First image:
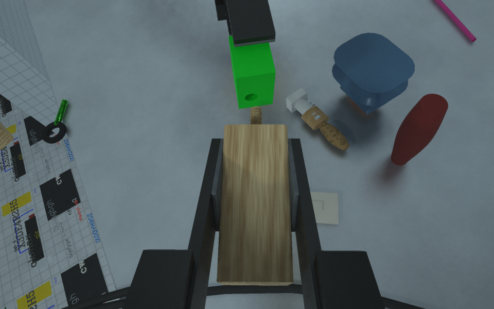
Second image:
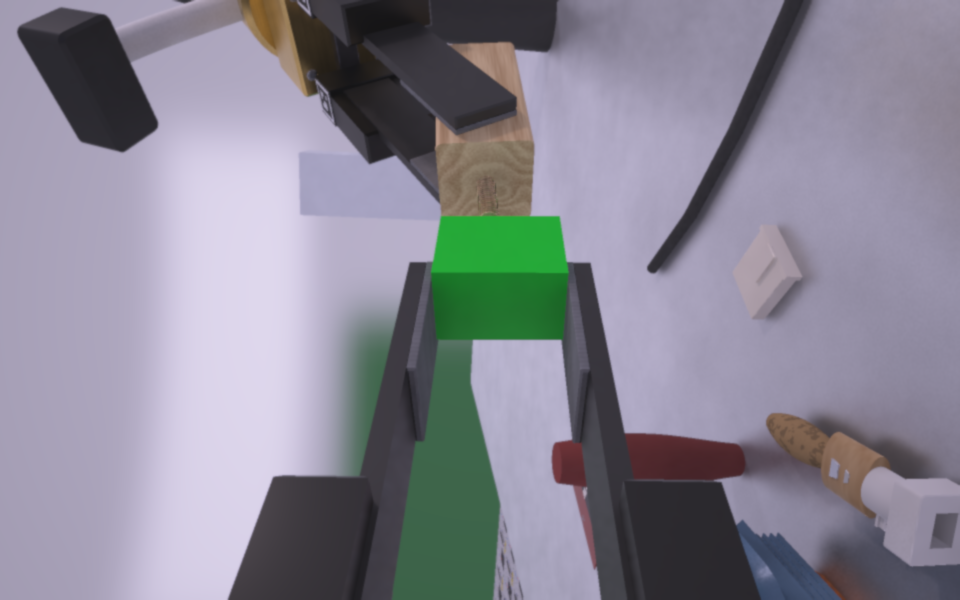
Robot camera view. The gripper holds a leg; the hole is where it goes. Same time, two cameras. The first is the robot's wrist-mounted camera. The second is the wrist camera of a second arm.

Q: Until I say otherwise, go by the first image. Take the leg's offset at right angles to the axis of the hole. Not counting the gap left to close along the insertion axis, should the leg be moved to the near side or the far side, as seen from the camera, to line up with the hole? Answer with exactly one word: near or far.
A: far

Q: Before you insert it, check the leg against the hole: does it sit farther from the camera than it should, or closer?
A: Closer

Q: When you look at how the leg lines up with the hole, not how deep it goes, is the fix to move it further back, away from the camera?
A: Yes

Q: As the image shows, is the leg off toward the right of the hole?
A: Yes

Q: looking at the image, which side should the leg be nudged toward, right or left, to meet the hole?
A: left

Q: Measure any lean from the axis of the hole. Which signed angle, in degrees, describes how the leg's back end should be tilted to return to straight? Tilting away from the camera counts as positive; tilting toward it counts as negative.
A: +5°

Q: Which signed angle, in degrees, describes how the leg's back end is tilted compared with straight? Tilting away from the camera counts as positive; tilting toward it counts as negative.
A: -5°

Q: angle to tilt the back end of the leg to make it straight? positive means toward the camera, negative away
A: -5°

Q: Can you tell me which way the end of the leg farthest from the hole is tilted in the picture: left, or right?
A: Left

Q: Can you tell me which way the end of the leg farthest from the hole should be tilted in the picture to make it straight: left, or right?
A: Right
